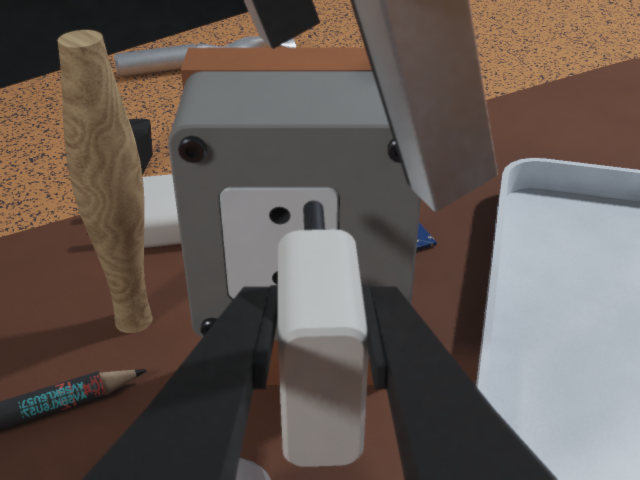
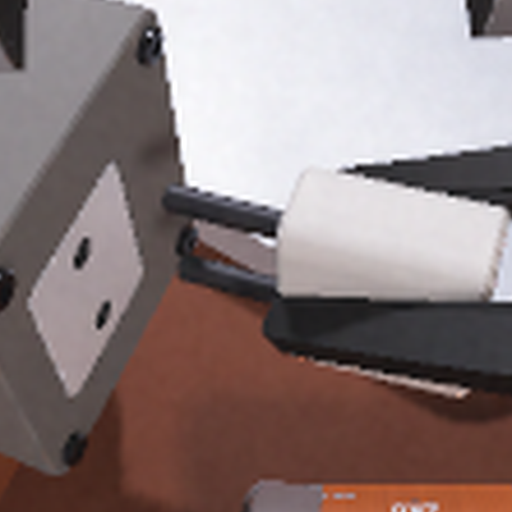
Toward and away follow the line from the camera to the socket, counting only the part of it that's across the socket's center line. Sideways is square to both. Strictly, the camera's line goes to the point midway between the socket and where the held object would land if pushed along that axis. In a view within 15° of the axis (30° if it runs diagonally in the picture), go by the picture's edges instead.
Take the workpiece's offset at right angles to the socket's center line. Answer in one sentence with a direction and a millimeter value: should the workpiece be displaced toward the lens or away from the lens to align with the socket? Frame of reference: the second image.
It should be displaced 5.4 mm away from the lens.
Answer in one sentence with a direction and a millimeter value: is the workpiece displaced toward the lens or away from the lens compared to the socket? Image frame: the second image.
It is displaced 5.4 mm toward the lens.
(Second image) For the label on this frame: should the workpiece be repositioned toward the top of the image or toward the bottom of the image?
Bottom
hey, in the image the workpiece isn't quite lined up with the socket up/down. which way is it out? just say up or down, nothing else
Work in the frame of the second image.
up
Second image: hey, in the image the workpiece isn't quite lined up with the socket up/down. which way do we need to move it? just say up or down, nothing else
down
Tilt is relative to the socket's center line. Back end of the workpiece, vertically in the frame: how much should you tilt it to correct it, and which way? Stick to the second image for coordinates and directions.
2°, down
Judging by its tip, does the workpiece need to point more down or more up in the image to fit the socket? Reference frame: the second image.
up
